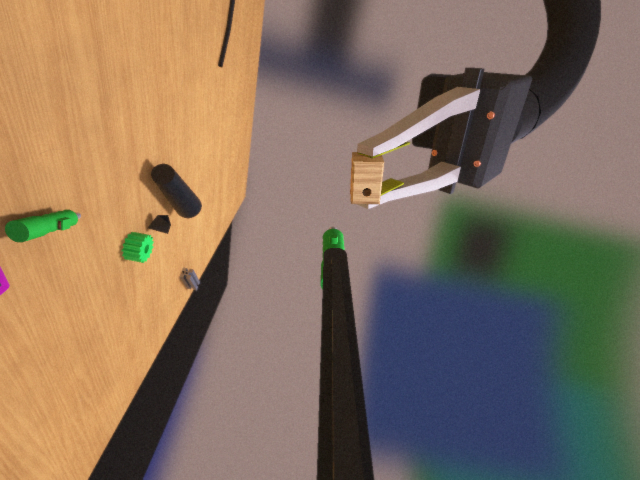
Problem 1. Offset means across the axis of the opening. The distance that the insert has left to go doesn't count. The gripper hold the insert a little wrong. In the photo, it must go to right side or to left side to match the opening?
Right side
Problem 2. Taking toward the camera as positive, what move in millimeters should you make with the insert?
16 mm
